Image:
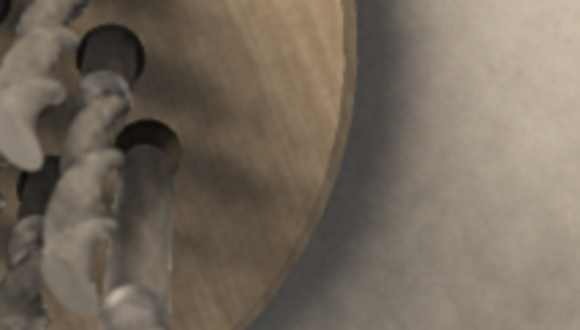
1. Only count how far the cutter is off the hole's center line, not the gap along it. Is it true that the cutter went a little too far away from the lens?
No

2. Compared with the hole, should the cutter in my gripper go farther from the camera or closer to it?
It should go farther from the camera.

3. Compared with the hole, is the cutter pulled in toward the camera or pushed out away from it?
Pulled in
